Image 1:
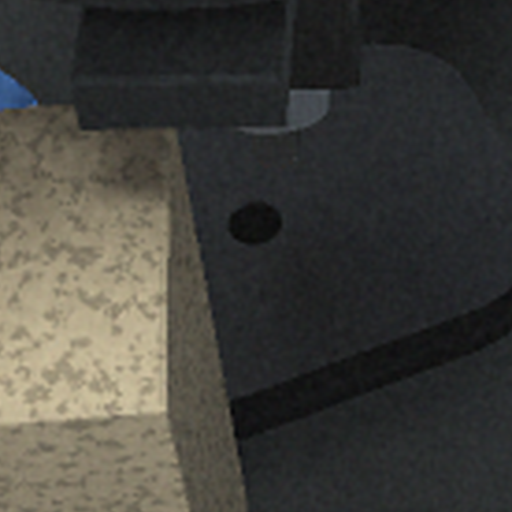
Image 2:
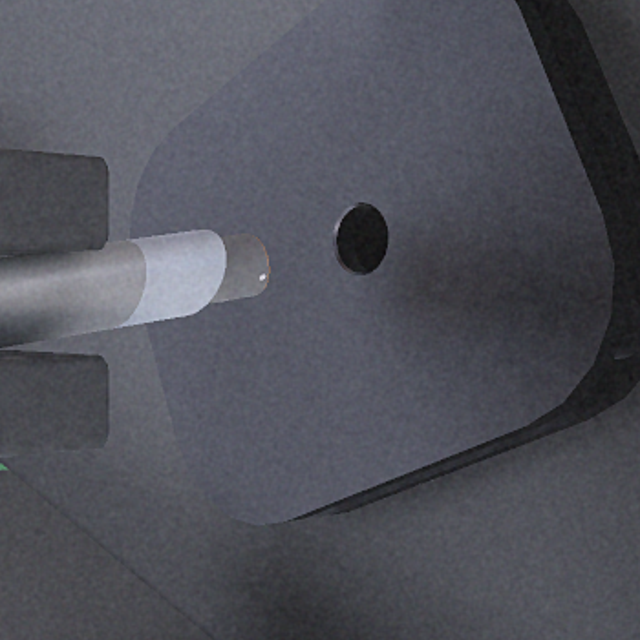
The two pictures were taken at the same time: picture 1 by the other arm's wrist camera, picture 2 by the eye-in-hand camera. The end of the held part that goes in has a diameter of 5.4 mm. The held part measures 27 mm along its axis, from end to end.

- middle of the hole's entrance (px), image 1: [255, 222]
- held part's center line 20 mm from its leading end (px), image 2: [38, 297]
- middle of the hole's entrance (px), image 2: [360, 239]
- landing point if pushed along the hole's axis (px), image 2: [333, 266]

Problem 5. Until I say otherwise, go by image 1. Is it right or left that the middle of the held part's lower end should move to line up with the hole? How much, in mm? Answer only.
left, 3.4 mm

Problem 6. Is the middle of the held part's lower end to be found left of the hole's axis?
no
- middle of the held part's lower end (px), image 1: [275, 152]
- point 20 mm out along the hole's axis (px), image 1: [238, 113]
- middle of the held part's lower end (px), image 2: [251, 264]

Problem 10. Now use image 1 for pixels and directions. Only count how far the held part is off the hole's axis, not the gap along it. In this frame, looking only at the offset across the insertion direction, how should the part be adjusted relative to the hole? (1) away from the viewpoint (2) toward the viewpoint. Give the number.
2

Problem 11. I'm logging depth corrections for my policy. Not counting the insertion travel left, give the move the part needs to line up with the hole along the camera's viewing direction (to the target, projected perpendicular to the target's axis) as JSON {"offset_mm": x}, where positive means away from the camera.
{"offset_mm": -1.7}

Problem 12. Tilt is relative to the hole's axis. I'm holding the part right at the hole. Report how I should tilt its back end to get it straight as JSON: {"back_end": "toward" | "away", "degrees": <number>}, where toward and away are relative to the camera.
{"back_end": "toward", "degrees": 7}

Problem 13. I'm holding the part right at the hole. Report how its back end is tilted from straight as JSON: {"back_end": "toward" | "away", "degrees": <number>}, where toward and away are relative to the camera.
{"back_end": "away", "degrees": 7}
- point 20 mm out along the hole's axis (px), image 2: [185, 231]

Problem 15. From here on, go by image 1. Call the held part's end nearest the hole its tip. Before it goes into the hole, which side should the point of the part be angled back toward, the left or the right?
It should be angled back toward the right.

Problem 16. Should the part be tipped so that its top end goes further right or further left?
left
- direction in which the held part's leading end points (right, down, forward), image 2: [0.88, -0.14, 0.45]
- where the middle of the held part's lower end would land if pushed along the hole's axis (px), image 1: [282, 205]
